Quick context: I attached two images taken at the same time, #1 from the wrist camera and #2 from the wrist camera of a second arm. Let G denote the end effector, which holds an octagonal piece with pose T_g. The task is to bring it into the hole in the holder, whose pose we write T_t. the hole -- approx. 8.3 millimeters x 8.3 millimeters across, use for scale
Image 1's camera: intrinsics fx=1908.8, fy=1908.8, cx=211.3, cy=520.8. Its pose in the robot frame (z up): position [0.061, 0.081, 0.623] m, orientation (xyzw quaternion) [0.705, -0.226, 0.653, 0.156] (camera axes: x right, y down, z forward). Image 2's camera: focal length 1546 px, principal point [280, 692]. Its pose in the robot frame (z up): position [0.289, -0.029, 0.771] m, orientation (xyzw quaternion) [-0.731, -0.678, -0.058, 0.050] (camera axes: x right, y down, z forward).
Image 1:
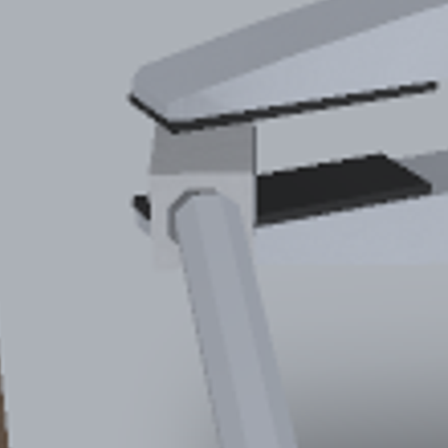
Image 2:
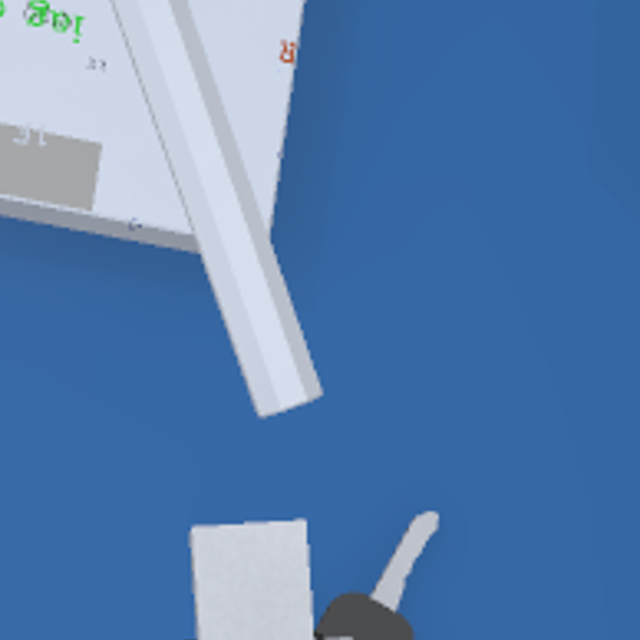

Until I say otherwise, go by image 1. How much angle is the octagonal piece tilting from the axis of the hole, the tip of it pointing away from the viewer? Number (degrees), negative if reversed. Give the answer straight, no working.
-16
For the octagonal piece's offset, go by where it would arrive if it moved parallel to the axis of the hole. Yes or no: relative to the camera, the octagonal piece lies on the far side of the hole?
No
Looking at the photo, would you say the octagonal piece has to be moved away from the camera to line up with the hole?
Yes
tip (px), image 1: [207, 217]
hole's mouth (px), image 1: [201, 222]
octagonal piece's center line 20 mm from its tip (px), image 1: [233, 337]
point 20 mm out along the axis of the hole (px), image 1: [195, 292]
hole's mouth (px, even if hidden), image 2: [245, 527]
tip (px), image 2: [290, 407]
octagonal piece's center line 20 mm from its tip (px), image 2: [227, 227]
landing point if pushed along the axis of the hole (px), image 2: [298, 523]
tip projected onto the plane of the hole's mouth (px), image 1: [210, 175]
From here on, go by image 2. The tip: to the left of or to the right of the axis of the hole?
right
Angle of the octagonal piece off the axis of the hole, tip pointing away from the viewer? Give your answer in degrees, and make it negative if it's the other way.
11
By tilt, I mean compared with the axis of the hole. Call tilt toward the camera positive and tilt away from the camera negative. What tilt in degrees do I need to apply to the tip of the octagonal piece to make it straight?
+11°
